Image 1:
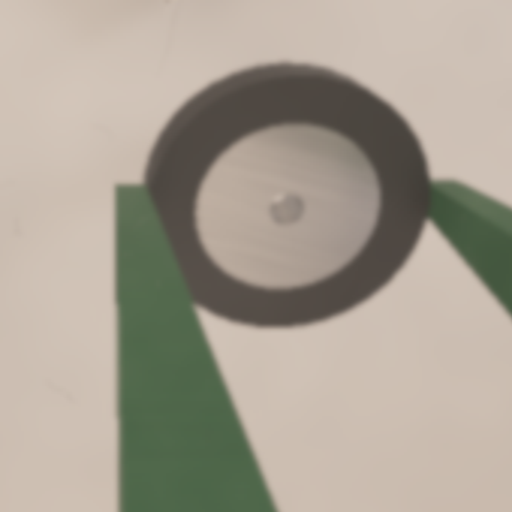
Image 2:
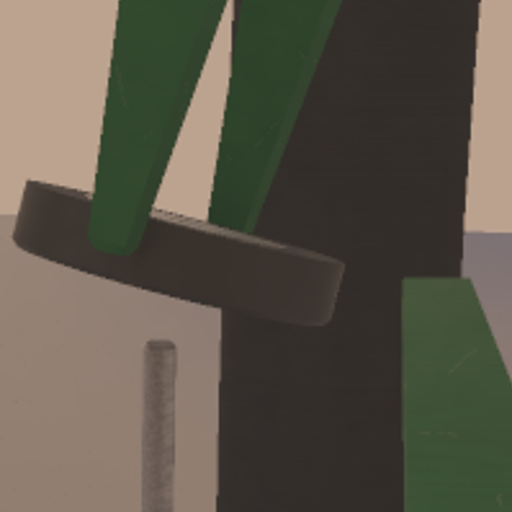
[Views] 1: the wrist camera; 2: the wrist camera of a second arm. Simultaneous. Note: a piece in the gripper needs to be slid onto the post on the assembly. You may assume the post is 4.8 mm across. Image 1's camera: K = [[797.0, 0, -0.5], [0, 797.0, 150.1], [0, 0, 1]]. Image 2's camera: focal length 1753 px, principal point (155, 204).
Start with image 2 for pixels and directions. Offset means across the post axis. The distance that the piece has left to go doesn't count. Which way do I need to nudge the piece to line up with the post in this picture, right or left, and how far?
Left, 1.3 mm
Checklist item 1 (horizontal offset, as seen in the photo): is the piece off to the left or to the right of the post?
Right
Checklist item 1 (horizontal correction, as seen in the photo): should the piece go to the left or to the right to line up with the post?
Left
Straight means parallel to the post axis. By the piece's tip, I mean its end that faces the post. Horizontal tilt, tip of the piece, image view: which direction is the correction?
Right
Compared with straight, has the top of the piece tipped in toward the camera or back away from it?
It has tipped 9 degrees back away from the camera.
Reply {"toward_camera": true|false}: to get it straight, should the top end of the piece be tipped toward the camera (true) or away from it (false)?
{"toward_camera": true}
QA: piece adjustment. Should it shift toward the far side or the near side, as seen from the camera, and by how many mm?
Far side, 0.9 mm
